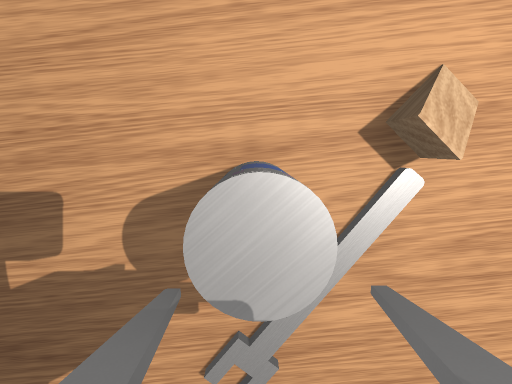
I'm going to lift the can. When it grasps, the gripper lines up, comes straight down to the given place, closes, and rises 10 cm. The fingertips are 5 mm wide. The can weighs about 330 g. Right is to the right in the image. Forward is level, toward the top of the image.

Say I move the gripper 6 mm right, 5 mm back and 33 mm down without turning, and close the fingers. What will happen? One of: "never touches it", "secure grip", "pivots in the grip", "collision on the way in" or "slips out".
slips out

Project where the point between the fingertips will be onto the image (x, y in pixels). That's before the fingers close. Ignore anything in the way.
(282, 272)

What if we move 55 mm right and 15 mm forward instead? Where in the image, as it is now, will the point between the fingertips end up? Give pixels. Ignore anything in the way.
(398, 258)

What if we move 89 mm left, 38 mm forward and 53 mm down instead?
(122, 193)

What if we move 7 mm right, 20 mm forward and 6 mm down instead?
(290, 243)

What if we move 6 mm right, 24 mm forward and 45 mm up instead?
(305, 280)

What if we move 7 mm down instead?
(275, 284)

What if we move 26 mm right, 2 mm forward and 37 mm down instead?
(316, 259)

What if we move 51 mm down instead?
(270, 254)

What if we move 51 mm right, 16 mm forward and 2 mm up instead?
(391, 257)
